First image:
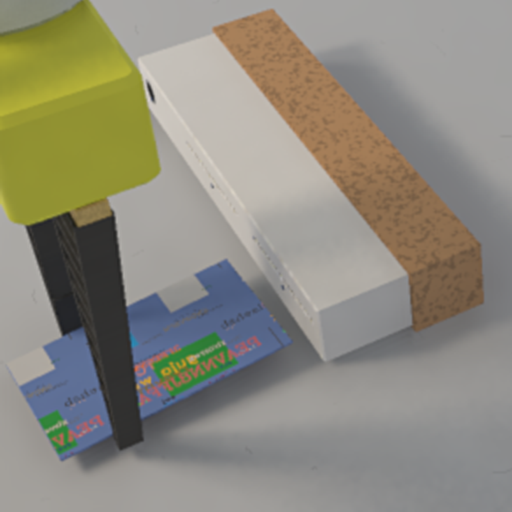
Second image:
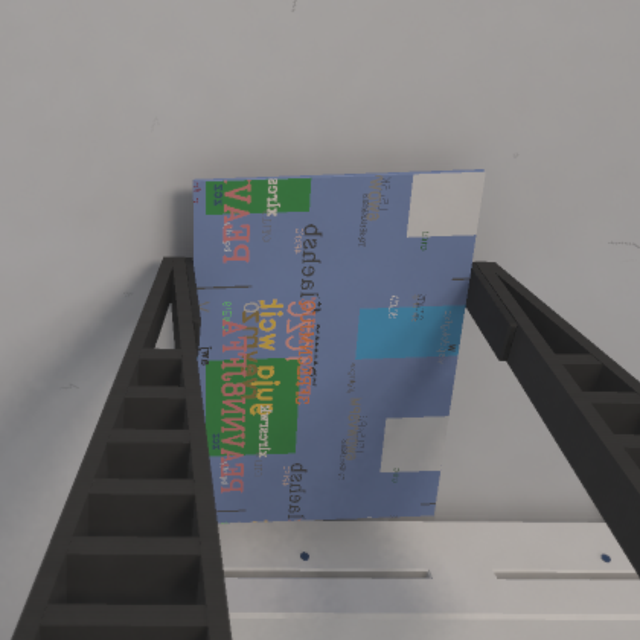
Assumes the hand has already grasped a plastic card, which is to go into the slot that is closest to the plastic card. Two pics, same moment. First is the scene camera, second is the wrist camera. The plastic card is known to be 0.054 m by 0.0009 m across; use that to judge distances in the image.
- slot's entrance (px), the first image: (282, 278)
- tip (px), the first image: (258, 299)
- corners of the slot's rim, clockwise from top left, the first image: (253, 236), (312, 320), (312, 324), (253, 240)
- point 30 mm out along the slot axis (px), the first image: (204, 309)
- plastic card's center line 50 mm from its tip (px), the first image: (131, 362)
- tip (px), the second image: (314, 519)
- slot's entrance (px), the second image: (308, 573)
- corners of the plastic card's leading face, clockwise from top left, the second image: (201, 521), (426, 513), (427, 516), (201, 524)
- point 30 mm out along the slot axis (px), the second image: (325, 476)
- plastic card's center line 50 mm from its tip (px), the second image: (327, 336)
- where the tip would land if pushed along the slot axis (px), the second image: (309, 547)
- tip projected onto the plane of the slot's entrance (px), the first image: (282, 289)
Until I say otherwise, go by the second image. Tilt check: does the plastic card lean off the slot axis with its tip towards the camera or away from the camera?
towards
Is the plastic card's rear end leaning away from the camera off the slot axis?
yes
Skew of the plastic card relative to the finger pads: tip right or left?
right
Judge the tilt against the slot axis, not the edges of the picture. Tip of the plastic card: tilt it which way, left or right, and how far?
4° to the left
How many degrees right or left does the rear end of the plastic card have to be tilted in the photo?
4° right.
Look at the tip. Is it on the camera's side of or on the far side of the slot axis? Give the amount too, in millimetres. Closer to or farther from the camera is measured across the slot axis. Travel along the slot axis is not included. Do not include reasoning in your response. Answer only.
far side, 6.7 mm
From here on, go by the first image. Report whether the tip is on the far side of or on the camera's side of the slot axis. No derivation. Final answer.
far side
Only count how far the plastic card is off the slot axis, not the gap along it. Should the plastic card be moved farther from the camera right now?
No
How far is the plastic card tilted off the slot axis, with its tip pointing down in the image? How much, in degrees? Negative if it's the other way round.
-4
